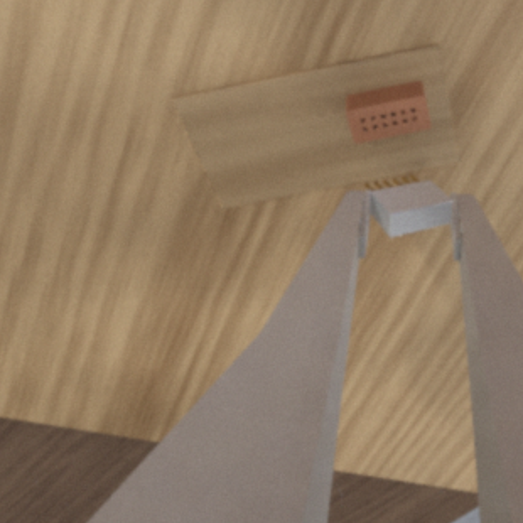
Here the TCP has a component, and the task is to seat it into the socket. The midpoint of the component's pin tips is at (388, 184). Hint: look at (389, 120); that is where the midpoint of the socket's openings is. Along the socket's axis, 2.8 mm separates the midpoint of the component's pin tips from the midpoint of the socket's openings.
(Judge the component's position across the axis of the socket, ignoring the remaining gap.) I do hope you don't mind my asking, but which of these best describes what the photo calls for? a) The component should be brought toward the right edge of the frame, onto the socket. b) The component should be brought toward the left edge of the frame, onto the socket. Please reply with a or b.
a

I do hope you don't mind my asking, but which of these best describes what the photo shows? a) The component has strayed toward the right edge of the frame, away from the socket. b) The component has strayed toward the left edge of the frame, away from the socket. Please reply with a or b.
b

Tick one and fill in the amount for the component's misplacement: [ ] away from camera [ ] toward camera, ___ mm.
Away from camera, 18 mm

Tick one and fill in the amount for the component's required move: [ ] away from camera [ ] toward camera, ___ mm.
Toward camera, 18 mm

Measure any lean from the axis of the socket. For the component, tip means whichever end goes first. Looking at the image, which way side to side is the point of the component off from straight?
Left

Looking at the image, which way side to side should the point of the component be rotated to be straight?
Right

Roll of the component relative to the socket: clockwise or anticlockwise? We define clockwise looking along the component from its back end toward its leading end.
Clockwise

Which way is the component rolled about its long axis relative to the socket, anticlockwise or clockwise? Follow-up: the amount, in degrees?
15° clockwise

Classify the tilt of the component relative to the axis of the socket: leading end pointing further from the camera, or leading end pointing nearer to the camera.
Further

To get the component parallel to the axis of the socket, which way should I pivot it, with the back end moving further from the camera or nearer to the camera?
Further
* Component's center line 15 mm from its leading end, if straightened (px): (391, 222)
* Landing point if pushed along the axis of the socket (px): (388, 177)
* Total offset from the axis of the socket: 18 mm
